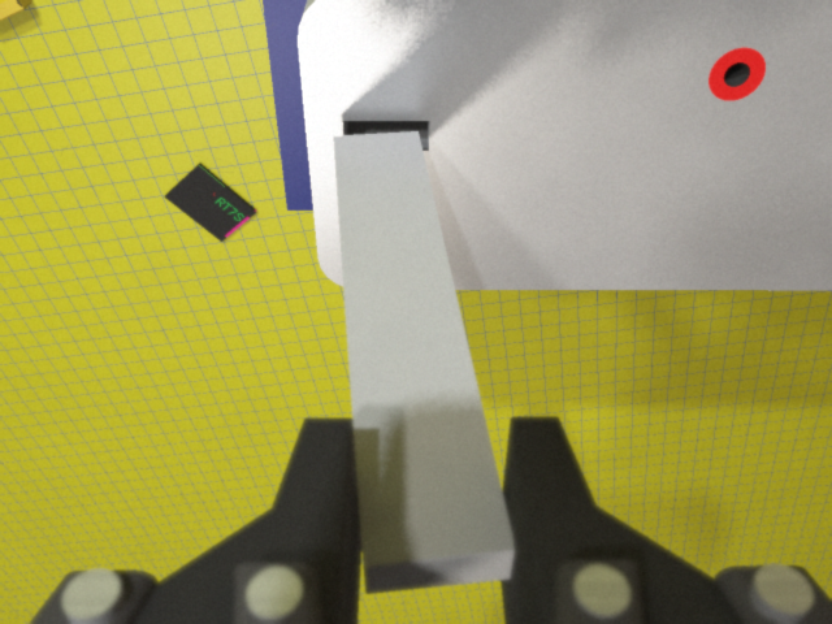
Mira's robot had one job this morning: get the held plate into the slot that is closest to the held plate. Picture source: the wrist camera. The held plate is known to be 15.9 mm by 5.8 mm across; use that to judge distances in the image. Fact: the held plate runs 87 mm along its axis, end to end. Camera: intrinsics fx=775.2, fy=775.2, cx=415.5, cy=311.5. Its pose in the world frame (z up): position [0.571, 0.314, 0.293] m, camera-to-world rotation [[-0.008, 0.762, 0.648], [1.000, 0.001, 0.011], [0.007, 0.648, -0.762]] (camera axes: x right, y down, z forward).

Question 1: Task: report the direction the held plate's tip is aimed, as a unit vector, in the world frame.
[-0.04, -0.11, -0.99]

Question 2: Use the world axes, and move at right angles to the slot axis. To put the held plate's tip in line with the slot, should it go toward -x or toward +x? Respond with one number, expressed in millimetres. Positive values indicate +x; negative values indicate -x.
-0.1

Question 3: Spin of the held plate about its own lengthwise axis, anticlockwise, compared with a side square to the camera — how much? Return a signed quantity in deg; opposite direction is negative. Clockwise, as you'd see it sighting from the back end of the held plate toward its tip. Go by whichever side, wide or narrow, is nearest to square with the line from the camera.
-6

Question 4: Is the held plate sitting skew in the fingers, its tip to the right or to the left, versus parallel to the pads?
Left

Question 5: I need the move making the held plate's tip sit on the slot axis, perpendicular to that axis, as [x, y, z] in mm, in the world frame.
[-0.1, 1.9, 0.0]

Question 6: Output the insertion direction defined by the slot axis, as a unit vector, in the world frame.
[0.00, 0.00, -1.00]

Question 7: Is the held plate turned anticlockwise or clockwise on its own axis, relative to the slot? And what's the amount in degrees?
0°

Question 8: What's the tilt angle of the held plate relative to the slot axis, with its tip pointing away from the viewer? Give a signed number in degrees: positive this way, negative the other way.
-2

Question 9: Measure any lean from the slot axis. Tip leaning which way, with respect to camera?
Toward the camera.

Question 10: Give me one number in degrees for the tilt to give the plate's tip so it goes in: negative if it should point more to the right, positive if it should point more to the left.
-6°

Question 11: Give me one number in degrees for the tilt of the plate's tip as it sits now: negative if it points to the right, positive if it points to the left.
+6°

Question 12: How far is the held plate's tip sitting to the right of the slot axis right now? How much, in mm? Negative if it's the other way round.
-1.9

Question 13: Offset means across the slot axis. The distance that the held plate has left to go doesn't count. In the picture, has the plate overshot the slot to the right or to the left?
It has overshot to the left.

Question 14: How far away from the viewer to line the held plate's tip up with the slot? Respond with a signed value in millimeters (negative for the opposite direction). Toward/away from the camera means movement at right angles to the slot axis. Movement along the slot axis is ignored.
-0.2
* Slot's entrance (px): (386, 136)
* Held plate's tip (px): (376, 146)
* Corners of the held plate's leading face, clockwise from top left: (332, 135), (418, 130), (418, 157), (334, 162)
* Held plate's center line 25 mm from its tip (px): (387, 225)
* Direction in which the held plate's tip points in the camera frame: [-0.11, -0.67, 0.73]
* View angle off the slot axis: 28°
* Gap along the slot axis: 4.2 mm
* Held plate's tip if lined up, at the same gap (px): (386, 146)
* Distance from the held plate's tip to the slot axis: 1.9 mm
